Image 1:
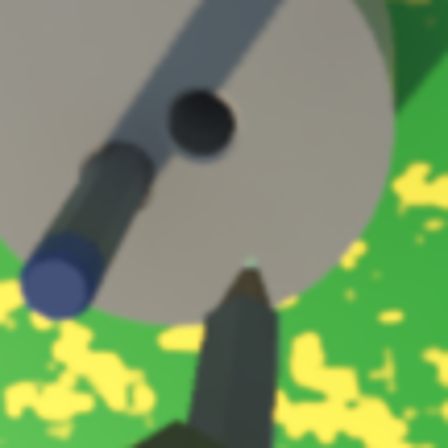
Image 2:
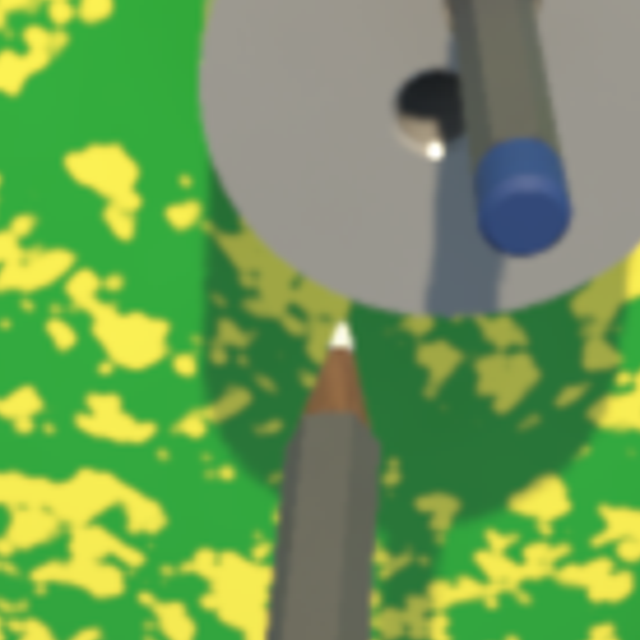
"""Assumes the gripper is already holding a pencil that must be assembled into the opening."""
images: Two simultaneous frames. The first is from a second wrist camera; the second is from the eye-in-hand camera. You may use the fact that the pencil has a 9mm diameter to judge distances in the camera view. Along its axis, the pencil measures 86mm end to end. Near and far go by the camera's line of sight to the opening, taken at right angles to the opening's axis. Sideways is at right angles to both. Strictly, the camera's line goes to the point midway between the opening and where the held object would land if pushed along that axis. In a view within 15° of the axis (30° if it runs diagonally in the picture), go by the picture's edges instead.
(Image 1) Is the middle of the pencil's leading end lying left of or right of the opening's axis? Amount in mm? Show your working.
Leading end at (251, 260), opening at (201, 125)
Gap along the axis ≈ 41.3 mm
Pushed straight in, it lands at (275, 163)
Its miss has a component of 83.2 px right
Scale that way ≈ 7.17 px/mm
Offset = 83.2 / 7.17 = 11.6 mm
So: 11.6 mm right

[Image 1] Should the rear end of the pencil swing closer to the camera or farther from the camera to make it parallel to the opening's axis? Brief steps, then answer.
If it were straight, the pencil would be seen about 20° from end-on
It's seen about 23° from end-on
Its rear end leans 23 - 20 = 3° farther from the camera, so its leading end points closer to the camera
So: closer

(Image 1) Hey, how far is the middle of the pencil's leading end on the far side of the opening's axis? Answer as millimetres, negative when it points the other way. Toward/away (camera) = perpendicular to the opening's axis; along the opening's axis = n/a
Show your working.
Image 1: leading end at (251, 260), opening at (201, 125)
Image 2: leading end at (342, 328), opening at (436, 112)
Let g be the gap along the axis, d the offset away from image 1's camera, and s the offset to the right in image 1
s ≈ 11.6 mm
In image 1 it looks 12.2 mm out along the axis: 0.28 g + 0.96 d - 0.09 s = 12.2
In image 2 it looks 19.6 mm out along the axis: 0.49 g - 0.87 d + 0.1 s = 19.6
Solving: g = 40.9 mm, d = 1.9 mm
So: 1.9
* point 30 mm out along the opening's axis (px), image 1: (173, 186)
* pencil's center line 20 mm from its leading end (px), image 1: (243, 332)
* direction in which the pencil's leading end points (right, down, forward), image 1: [-0.07, -0.40, 0.91]
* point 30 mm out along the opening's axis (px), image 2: (451, 255)
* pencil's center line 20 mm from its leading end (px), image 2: (332, 447)
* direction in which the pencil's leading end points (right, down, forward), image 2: [0.06, -0.72, 0.69]
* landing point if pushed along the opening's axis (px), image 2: (336, 122)
